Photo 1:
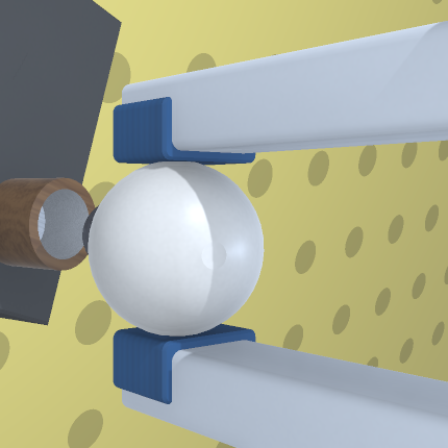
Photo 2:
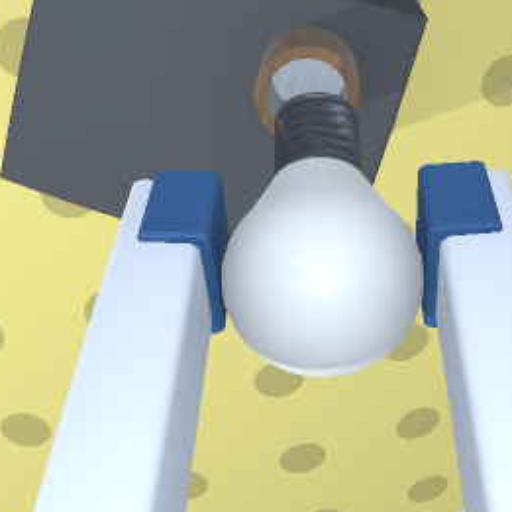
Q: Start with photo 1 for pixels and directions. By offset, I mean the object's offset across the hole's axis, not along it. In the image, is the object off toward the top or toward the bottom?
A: Bottom
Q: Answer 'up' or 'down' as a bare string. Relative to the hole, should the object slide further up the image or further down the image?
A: up
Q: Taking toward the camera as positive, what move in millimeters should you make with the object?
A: 1 mm
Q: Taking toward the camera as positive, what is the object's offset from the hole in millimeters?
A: -1 mm
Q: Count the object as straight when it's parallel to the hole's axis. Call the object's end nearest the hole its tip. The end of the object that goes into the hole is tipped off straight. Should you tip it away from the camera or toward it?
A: toward
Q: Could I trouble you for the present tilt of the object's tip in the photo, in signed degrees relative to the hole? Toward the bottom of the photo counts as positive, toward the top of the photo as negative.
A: -2.7°
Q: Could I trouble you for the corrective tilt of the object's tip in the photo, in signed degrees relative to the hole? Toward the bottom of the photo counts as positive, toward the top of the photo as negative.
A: +2.7°
